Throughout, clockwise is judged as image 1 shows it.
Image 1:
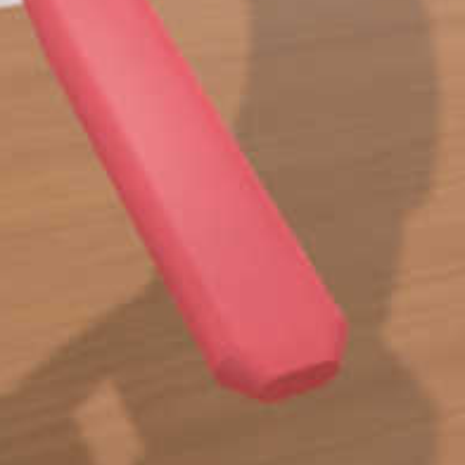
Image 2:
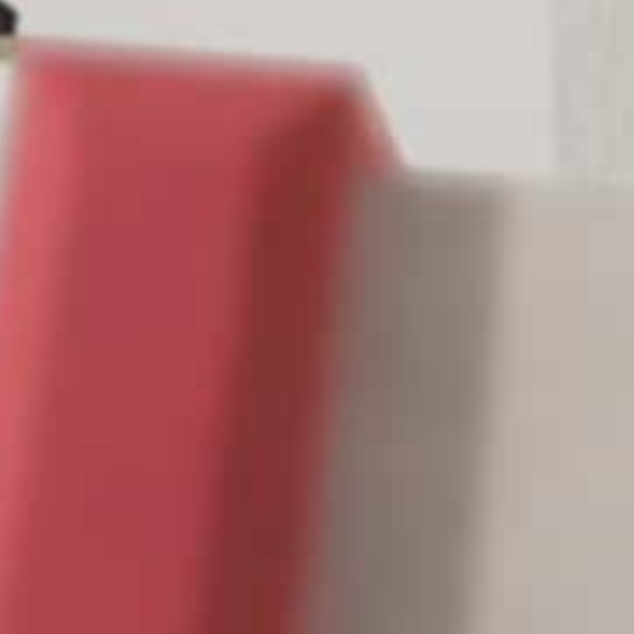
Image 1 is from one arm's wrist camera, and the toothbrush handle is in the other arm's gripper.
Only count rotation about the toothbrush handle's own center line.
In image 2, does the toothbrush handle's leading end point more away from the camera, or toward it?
Away
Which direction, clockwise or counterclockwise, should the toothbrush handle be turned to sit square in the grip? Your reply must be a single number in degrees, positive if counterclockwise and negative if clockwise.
-5
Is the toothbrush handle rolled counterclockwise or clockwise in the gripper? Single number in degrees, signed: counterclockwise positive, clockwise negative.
5
